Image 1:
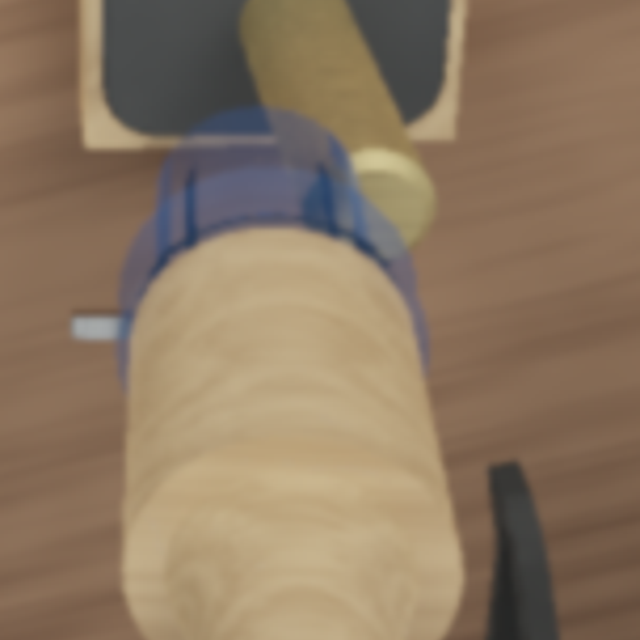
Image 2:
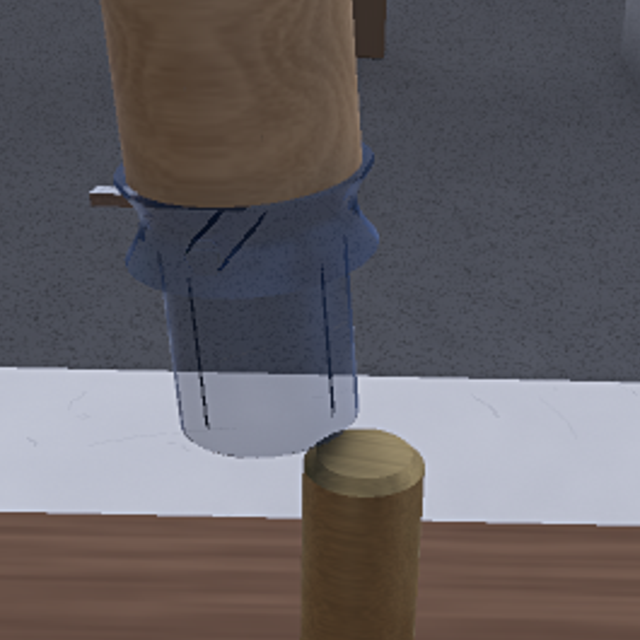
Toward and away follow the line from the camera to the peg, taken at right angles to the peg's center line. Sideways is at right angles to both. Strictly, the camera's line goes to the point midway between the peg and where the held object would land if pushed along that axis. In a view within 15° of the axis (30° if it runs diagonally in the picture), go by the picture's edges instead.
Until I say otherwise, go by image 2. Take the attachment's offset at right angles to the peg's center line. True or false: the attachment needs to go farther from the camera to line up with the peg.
False
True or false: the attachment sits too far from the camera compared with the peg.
True
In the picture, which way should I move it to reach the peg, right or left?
right
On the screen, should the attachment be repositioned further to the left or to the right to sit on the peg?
It should be repositioned further to the right.
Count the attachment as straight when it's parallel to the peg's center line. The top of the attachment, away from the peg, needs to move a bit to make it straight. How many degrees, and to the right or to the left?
5.3° to the right
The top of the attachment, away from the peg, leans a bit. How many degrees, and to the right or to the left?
5.3° to the left
